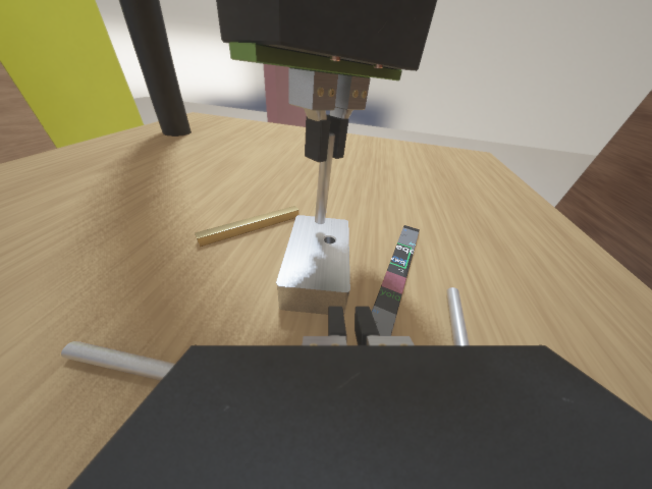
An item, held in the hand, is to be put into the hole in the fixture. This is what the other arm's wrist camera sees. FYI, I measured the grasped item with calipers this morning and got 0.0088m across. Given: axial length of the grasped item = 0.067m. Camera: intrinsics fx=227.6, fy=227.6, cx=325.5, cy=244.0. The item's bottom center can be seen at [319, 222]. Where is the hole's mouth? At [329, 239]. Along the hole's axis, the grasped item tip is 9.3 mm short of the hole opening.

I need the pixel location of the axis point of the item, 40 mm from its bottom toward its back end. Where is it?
[324, 174]
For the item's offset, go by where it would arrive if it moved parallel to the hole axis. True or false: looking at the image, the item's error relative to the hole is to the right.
False
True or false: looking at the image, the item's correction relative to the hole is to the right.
True
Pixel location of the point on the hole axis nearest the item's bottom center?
[330, 230]
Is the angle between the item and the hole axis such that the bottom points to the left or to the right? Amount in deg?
Left, 1°
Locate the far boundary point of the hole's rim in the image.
[329, 235]
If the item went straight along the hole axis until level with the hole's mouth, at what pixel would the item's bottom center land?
[319, 231]
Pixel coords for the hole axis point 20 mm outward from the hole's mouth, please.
[332, 218]
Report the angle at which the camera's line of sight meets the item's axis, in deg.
58°
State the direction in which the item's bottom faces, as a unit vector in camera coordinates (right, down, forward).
[-0.10, 0.79, 0.60]
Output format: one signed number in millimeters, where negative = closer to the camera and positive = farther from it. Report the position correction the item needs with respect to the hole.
-9.6
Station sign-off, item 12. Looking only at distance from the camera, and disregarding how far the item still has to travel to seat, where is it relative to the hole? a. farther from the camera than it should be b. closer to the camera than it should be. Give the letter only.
a
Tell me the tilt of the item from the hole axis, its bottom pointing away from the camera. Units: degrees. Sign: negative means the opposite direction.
-3
